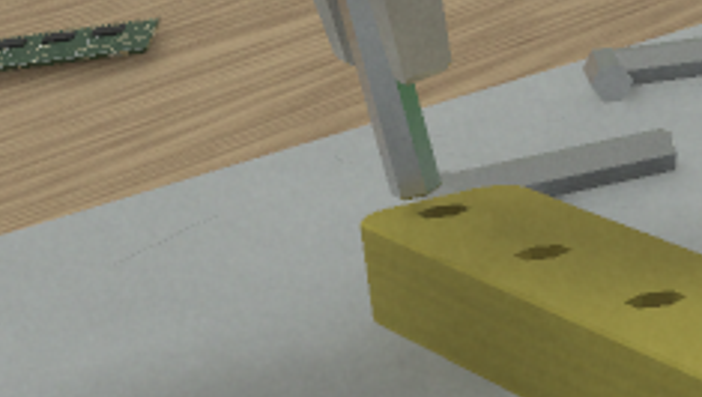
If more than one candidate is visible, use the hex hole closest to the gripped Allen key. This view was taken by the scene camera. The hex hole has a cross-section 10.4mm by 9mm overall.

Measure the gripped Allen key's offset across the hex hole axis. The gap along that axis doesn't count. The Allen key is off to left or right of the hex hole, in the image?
Left
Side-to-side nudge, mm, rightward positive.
4.3 mm
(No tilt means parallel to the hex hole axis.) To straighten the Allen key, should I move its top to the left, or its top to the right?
Top to the right
